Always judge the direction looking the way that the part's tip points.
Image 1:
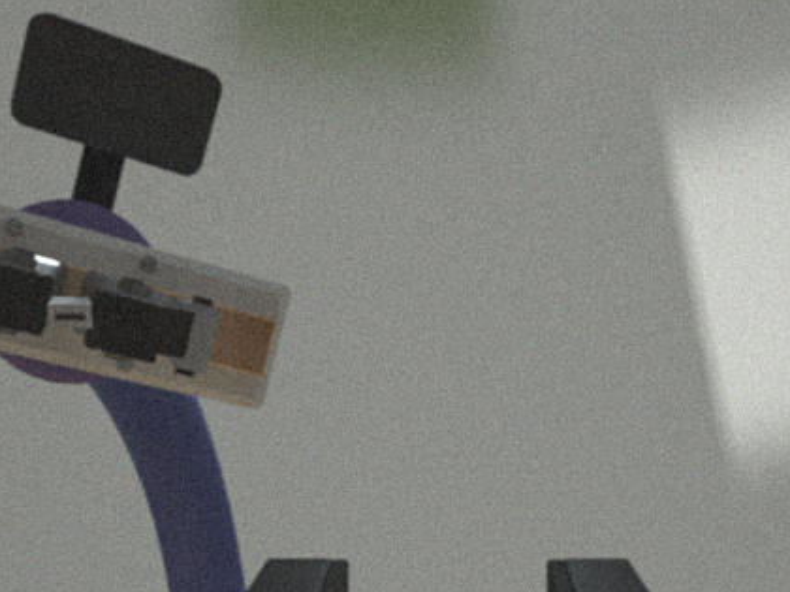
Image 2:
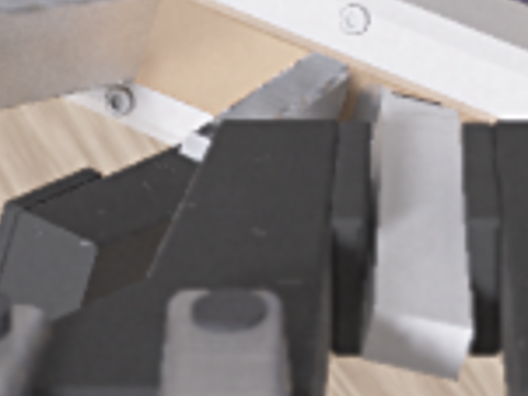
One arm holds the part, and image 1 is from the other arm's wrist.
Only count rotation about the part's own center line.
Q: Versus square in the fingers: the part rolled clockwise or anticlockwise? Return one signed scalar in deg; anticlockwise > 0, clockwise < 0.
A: -14
